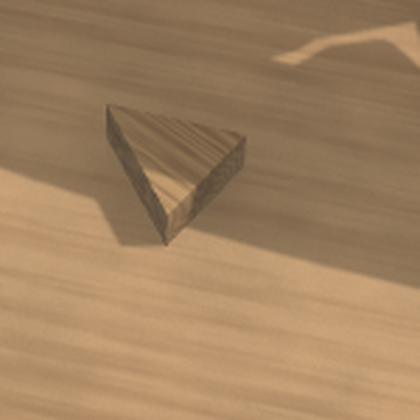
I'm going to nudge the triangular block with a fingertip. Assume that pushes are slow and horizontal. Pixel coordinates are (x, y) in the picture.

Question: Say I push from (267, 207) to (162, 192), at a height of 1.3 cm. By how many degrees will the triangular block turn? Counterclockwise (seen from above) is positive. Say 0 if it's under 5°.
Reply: -26
